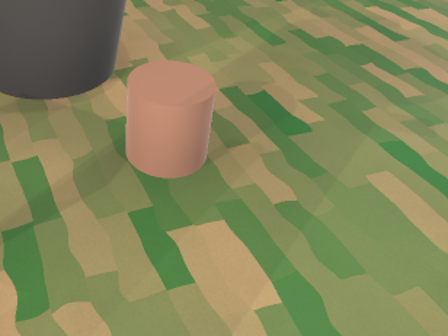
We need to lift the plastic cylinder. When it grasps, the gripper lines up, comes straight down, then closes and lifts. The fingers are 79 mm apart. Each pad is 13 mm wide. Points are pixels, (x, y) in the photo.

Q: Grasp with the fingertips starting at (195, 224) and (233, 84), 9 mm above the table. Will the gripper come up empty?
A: Yes
